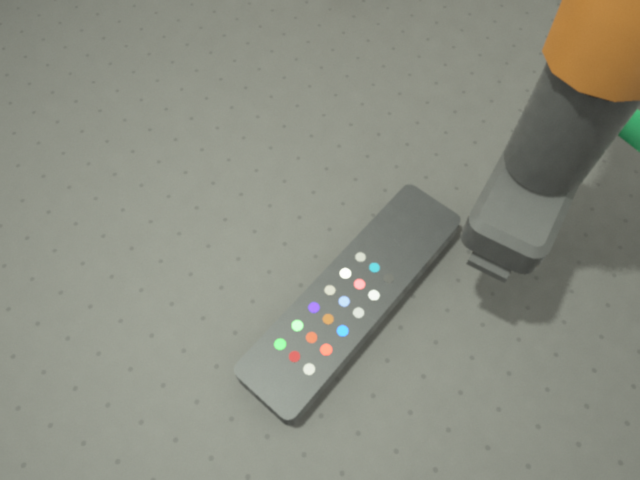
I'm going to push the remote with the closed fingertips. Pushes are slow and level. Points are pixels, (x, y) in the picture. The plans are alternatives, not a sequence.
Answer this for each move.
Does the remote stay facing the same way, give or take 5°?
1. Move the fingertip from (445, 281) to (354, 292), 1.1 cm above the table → No.
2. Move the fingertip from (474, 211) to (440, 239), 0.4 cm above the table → Yes.
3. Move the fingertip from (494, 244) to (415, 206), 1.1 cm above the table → No.
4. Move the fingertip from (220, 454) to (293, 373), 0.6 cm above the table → Yes.
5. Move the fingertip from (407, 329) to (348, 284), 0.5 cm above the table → No.
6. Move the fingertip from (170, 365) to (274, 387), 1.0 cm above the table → No.
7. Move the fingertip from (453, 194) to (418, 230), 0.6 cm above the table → Yes.
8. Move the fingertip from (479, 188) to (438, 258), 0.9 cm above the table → No.
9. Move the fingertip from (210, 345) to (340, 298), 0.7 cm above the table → No.
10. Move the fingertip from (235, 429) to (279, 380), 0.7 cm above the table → Yes.
